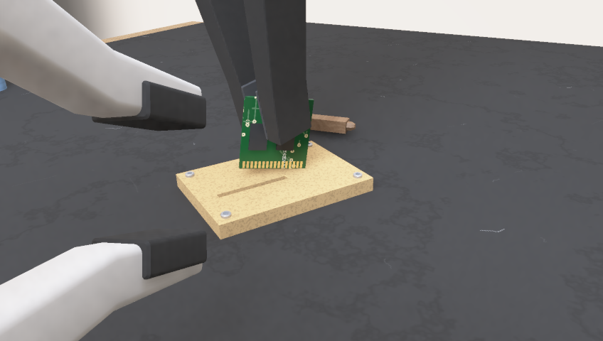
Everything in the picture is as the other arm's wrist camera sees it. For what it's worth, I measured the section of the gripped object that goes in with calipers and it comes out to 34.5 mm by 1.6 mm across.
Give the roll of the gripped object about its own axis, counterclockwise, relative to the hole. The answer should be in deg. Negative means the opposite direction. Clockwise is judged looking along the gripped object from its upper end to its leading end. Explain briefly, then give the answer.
Across its leading end, its midline runs from (238, 168) to (304, 168)
Matched to the hole, that would run from (241, 170) to (301, 165)
So it's rolled about 11° clockwise
Answer: -11
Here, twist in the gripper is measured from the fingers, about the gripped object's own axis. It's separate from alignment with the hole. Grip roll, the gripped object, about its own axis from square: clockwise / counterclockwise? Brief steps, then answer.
Across its leading end, its midline runs from (238, 168) to (304, 168)
Square in the fingers, that would run from (244, 172) to (298, 163)
So it's rolled about 22° clockwise
Answer: clockwise
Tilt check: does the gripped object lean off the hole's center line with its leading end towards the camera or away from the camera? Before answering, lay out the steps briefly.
Leading end at (272, 168)
10 mm back along its center line: (274, 149)
If it were straight, that would be at (271, 149)
The difference has a component of 0.9 px away from the camera
At about 0.8 px/mm, that's 0.9 / 0.8 = 1.1 mm
Its upper end leans asin(1.1 / 10) = 6° that way, so its leading end points towards the camera
Answer: towards
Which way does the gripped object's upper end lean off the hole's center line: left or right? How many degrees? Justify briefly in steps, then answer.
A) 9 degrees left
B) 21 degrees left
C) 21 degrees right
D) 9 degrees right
Leading end at (272, 168)
10 mm back along its center line: (274, 149)
If it were straight, that would be at (271, 149)
The difference has a component of 3.0 px right
At about 2.03 px/mm, that's 3.0 / 2.03 = 1.5 mm
Its upper end leans asin(1.5 / 10) = 9° that way, so its leading end points left
Answer: D
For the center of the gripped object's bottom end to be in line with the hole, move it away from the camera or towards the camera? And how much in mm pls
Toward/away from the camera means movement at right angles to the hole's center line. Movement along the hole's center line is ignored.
towards, 11.9 mm
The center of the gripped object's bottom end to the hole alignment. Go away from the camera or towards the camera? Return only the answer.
towards
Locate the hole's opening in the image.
(253, 185)
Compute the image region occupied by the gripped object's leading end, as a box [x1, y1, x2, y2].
[238, 167, 305, 168]
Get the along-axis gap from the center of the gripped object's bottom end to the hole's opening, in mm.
3.1 mm
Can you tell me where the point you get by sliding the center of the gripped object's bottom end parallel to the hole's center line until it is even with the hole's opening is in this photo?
(272, 173)
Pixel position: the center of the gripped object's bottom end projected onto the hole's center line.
(253, 180)
